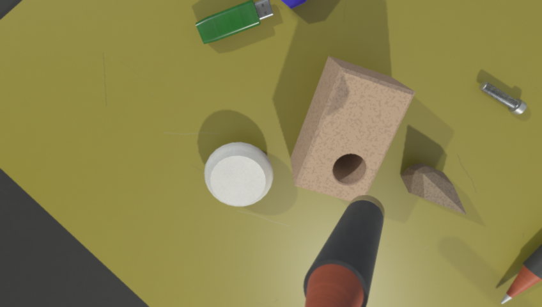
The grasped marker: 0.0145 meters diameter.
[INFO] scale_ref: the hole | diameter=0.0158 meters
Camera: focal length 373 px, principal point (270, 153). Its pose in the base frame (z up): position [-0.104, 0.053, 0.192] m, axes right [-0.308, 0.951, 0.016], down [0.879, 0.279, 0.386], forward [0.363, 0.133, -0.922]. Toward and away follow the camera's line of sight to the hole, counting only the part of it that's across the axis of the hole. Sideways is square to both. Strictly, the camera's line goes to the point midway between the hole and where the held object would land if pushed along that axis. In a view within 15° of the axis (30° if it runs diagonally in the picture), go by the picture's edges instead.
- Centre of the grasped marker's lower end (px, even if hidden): (366, 212)
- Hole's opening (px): (349, 169)
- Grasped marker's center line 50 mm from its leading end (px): (347, 259)
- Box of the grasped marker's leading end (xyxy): [350, 196, 382, 227]
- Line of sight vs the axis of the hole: 28°
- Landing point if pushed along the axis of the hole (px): (349, 176)
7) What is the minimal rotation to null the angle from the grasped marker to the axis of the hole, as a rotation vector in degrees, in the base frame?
[-25, 8, 0]
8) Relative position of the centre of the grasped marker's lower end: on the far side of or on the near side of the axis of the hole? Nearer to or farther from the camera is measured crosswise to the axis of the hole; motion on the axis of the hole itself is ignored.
Far side
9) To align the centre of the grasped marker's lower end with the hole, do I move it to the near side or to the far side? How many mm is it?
Near side, 3.5 mm
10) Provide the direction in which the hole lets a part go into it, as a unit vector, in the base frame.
[0.00, 0.00, -1.00]
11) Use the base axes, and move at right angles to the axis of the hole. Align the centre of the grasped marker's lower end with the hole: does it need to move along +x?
No
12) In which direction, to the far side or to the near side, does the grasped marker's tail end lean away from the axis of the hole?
Near side
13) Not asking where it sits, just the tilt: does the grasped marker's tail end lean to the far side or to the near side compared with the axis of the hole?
Near side
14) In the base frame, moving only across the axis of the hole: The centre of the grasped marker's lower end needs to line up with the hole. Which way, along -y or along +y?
-y
